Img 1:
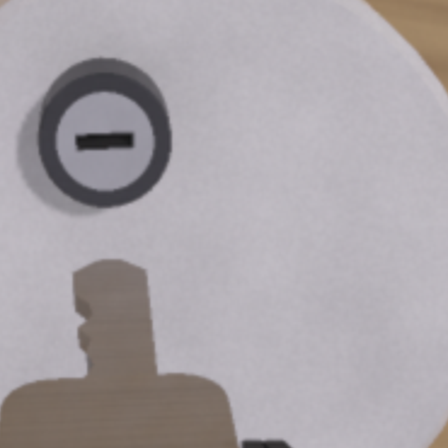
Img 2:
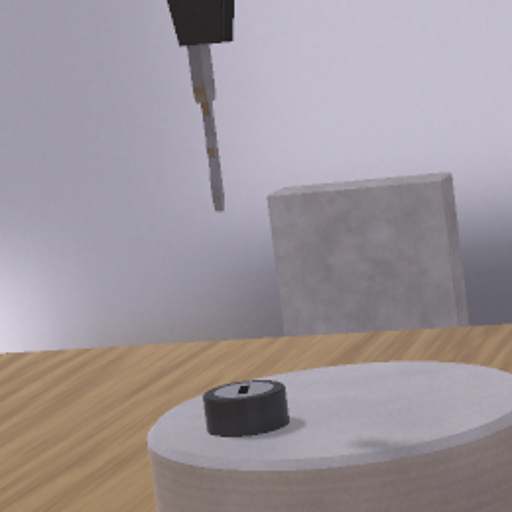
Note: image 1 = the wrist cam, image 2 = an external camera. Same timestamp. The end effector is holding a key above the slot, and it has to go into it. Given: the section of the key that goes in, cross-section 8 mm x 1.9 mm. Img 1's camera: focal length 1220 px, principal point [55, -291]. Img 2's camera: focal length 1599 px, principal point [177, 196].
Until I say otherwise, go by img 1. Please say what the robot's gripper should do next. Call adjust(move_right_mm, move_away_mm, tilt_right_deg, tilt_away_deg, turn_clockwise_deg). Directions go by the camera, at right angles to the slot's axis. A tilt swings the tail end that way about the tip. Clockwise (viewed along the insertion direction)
adjust(0.1, 0.1, 0, 0, 0)
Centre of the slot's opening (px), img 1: [105, 141]
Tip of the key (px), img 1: [109, 268]
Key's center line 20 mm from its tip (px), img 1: [112, 361]
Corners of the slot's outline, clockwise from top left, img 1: [75, 134], [134, 131], [135, 148], [76, 151]
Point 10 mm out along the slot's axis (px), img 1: [105, 165]
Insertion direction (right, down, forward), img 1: [0.03, 0.02, 1.00]
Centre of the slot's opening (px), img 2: [243, 389]
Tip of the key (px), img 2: [220, 211]
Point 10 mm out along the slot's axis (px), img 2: [238, 348]
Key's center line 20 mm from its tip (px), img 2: [209, 125]
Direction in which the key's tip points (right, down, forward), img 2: [0.13, 0.99, 0.10]
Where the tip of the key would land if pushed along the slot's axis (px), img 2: [243, 390]
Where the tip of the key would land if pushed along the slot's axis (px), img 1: [104, 140]
